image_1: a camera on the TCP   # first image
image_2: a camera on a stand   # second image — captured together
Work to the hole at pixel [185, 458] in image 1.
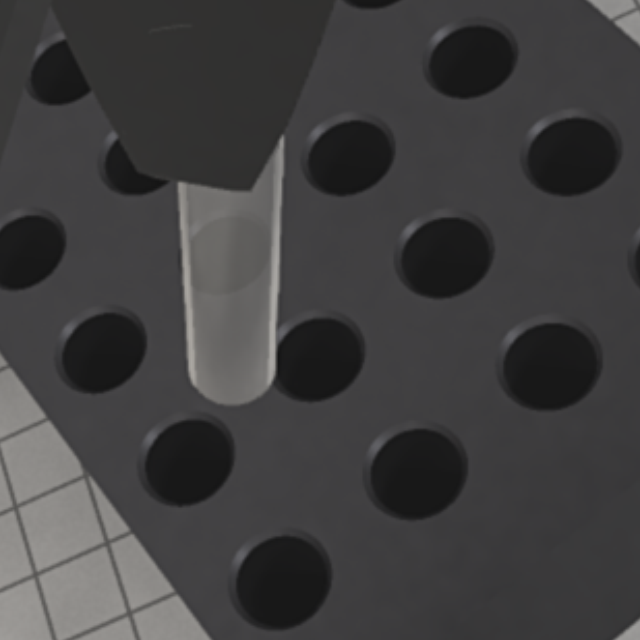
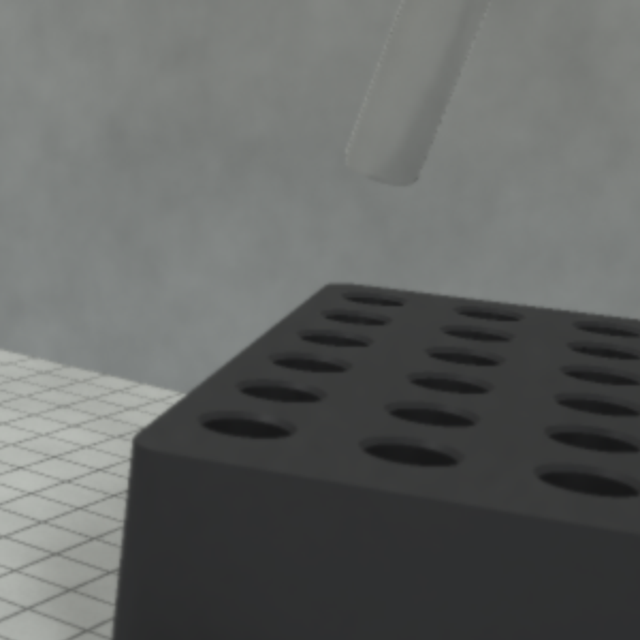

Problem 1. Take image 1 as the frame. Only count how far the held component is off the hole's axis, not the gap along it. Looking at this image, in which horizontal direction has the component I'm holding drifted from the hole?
To the right.
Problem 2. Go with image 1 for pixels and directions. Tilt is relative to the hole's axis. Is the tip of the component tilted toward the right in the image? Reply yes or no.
no
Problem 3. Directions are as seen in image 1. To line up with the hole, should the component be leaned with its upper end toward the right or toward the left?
Its upper end should be leaned toward the left.
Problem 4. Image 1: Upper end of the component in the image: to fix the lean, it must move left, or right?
left
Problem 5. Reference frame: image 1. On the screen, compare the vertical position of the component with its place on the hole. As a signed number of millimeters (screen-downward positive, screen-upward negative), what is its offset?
+4.9 mm
